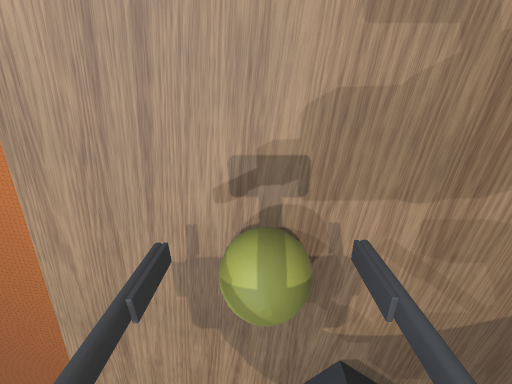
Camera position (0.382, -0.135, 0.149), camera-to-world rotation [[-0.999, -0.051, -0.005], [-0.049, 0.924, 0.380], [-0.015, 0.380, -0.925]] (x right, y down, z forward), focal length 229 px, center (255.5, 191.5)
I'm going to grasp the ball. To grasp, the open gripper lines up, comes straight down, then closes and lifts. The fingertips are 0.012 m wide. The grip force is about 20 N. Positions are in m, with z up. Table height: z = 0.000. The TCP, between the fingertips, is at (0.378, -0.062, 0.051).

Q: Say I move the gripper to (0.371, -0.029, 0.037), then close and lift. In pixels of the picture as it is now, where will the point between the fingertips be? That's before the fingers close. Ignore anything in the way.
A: (267, 280)

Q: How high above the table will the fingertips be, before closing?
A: 0.037 m

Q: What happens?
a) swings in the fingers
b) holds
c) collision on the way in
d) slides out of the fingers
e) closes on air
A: b
